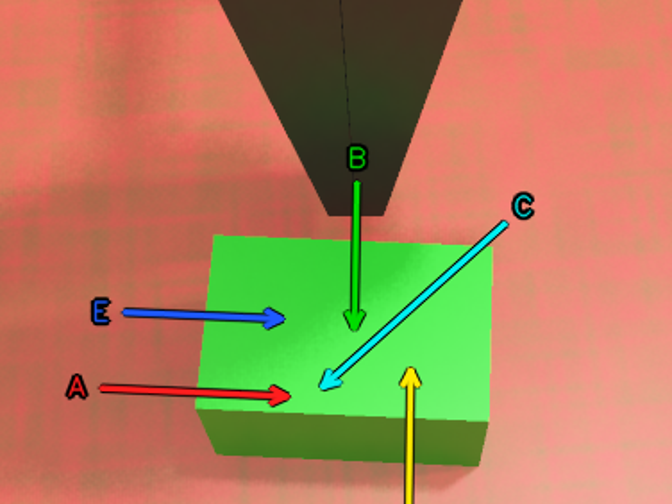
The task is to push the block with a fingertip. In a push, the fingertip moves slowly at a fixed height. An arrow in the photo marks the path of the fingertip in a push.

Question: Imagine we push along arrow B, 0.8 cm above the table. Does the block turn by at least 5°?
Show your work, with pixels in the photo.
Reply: The push goes from (356, 183) to (354, 327).
In the photo, it goes mostly down.
The center of mass is at (350, 354). Projected to the push's height, it's at (351, 366).
The push's line passes through the center of mass.
Pushing down, through the center of mass, slides it with almost no turn.
Answer: No
